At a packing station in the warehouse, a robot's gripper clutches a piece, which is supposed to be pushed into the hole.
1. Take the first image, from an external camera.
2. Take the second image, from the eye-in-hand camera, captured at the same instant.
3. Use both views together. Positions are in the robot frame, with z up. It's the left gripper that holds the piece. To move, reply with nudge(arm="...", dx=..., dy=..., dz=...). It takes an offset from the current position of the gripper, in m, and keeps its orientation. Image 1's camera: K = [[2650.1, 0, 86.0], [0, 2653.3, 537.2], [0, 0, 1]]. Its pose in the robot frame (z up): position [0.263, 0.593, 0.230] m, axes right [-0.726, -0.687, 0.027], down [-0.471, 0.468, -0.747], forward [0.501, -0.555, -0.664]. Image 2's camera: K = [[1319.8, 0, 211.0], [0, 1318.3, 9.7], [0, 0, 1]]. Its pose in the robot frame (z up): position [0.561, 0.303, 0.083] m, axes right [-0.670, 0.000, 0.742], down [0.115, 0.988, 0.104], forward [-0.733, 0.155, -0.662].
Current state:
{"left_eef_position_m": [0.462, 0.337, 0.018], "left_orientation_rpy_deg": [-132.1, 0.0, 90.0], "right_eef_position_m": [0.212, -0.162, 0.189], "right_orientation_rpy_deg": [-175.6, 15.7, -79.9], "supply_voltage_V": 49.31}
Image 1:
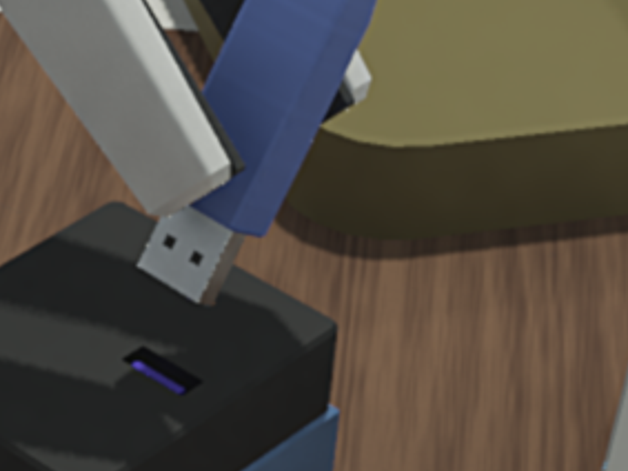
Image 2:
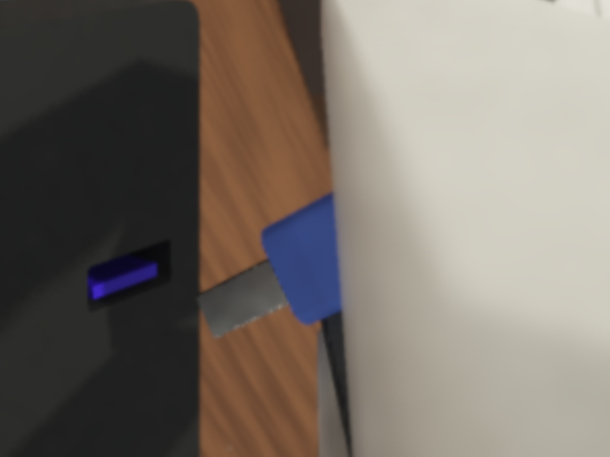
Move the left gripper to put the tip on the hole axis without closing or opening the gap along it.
nudge(arm="left", dx=0.001, dy=0.001, dz=0.000)
